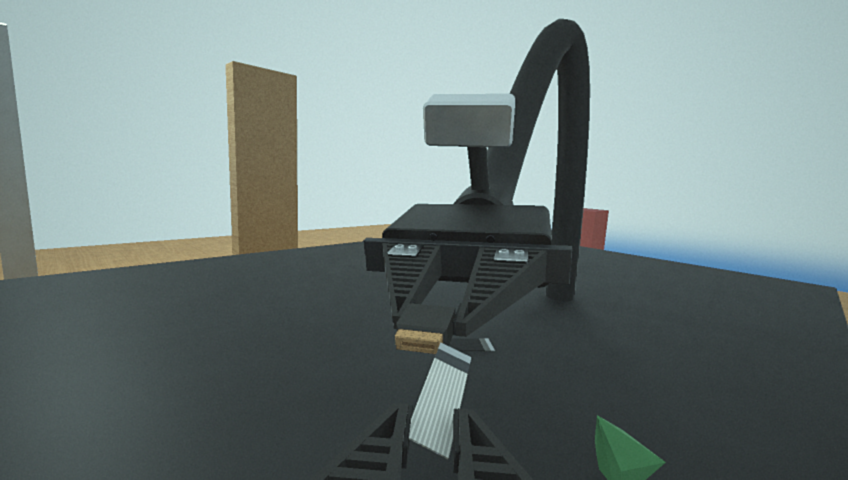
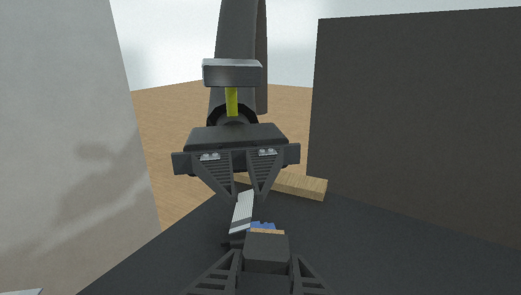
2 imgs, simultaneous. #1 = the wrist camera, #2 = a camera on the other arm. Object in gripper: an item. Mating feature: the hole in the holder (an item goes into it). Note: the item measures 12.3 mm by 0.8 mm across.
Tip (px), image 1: (455, 350)
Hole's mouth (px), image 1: (417, 345)
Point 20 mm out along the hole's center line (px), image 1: (399, 380)
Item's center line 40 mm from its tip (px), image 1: (431, 430)
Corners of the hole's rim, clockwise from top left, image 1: (400, 342), (433, 346), (433, 349), (400, 345)
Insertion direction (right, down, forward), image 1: [0.27, -0.33, 0.90]
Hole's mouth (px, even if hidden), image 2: (267, 233)
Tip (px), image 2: (239, 231)
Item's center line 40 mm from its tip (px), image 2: (245, 195)
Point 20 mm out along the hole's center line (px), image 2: (268, 214)
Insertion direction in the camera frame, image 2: [-0.06, 0.22, -0.97]
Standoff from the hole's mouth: 0.2 mm
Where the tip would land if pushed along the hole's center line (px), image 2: (239, 231)
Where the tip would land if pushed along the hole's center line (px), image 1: (455, 350)
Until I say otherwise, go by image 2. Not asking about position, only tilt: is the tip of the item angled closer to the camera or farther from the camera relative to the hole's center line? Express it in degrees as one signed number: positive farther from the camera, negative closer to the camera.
4
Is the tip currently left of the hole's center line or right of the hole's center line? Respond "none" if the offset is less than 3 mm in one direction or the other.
Left
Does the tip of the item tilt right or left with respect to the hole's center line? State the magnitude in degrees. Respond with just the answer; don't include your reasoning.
Right, 2°
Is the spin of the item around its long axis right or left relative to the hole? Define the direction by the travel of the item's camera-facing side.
Left
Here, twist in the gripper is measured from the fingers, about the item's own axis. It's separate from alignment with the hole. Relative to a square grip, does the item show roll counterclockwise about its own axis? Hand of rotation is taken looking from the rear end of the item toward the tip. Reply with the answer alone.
No
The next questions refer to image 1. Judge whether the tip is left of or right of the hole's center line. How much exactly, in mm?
Right, 13.8 mm
